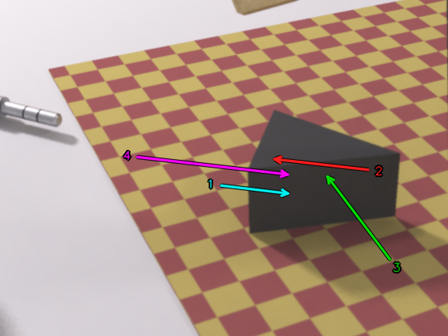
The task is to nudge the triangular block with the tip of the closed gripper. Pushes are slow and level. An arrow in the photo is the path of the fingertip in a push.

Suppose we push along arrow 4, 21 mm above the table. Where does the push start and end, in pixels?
From (137, 157) to (287, 174)

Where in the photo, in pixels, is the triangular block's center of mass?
(306, 174)

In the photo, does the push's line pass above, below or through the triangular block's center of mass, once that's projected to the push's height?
Below it

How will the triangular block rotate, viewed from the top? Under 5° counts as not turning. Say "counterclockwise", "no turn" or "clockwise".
counterclockwise
